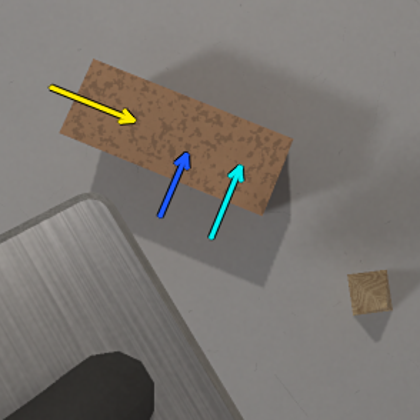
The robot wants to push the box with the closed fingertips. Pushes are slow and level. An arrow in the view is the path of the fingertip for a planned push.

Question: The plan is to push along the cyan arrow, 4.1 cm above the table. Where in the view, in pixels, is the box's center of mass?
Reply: (186, 143)

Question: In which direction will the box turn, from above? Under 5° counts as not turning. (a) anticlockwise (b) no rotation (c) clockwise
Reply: a
